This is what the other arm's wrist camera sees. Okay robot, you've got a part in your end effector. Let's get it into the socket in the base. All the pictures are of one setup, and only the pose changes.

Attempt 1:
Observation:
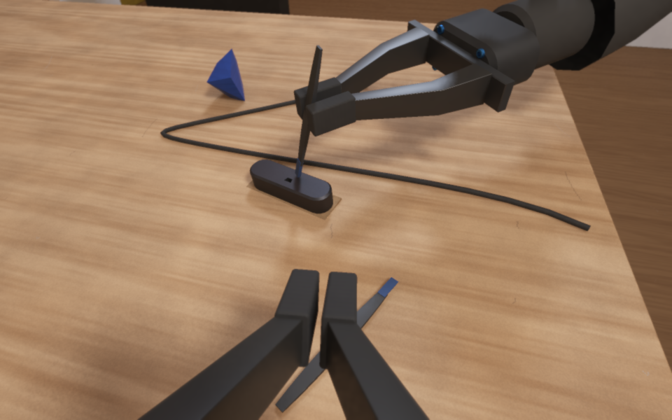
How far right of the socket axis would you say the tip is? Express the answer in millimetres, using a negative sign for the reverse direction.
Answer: 6
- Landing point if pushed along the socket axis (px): [298, 176]
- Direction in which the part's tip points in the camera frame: [-0.18, 0.67, 0.72]
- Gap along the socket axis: 1 mm

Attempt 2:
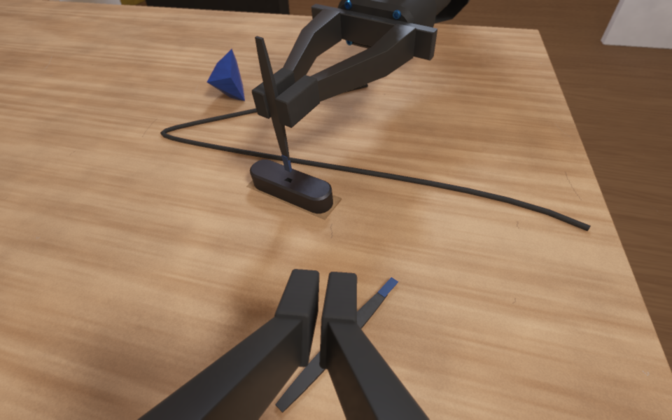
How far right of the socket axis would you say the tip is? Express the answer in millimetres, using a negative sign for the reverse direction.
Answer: 1
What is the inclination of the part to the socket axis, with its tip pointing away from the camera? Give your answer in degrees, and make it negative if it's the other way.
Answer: 0.0
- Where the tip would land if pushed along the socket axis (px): [290, 179]
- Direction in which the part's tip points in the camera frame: [0.08, 0.64, 0.76]
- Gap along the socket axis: 8 mm

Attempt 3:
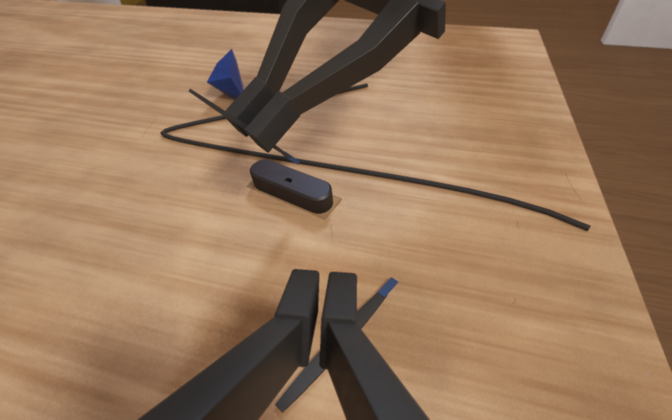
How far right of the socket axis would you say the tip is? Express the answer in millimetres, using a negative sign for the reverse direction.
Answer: 7
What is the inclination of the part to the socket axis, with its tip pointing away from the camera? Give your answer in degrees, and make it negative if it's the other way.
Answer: 18.4
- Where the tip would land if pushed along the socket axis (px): [300, 179]
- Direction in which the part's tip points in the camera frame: [0.45, 0.24, 0.86]
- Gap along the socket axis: 14 mm

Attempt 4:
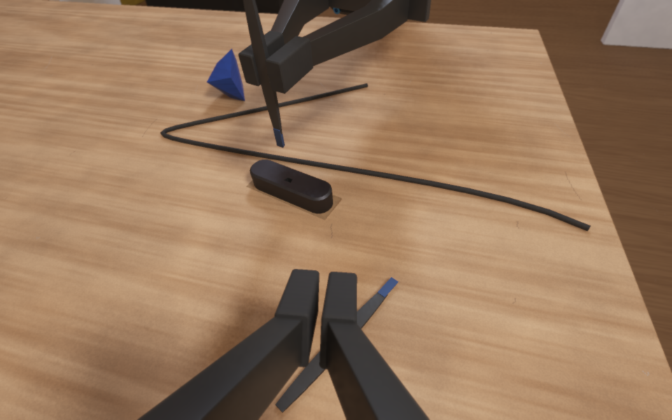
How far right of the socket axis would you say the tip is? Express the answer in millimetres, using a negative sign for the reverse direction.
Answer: 0
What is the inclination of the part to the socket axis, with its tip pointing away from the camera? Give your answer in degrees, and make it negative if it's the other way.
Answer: 0.3
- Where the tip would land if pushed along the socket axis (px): [289, 181]
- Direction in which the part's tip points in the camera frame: [0.08, 0.64, 0.76]
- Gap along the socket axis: 28 mm

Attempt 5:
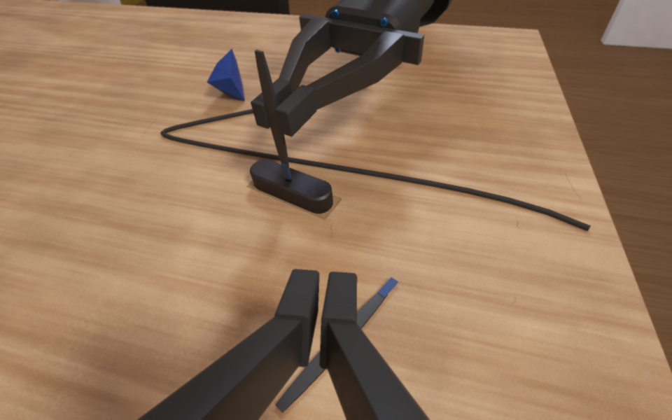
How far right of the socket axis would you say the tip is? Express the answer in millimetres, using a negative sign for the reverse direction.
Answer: 0
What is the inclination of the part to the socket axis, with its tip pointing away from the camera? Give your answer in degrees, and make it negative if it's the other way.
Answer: 0.0
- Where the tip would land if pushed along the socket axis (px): [288, 179]
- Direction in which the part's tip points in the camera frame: [0.08, 0.64, 0.76]
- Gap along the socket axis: 2 mm

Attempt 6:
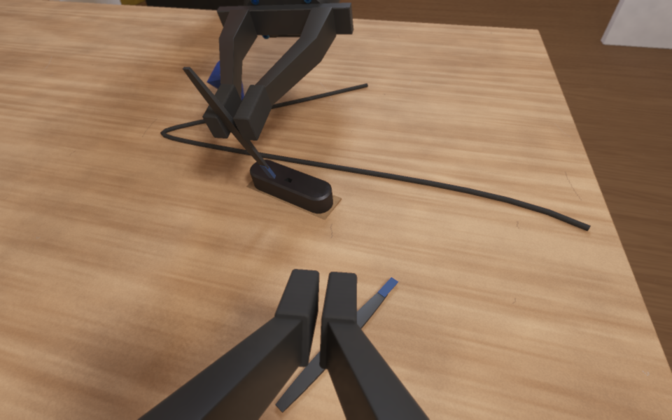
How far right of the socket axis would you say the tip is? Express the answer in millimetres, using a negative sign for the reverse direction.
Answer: -9
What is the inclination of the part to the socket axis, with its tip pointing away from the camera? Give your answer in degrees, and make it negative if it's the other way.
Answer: 2.6
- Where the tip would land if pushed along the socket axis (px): [275, 184]
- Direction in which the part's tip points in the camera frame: [0.35, 0.51, 0.78]
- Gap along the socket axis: 7 mm

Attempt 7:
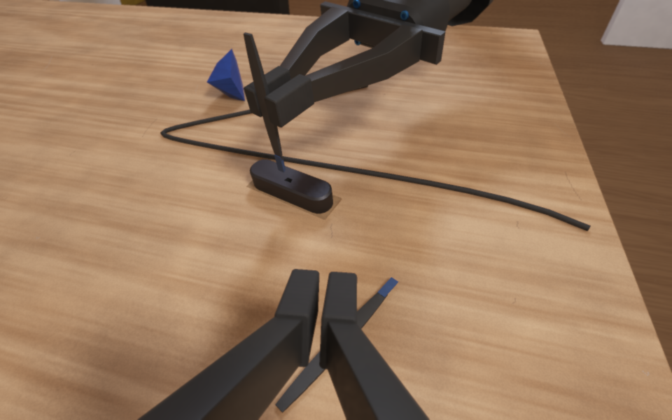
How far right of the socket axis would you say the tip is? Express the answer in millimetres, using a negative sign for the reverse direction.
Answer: -2
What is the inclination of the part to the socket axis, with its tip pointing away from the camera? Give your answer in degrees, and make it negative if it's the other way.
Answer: -0.4
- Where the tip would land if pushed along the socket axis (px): [285, 183]
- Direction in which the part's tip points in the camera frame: [0.09, 0.65, 0.76]
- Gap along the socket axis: 11 mm
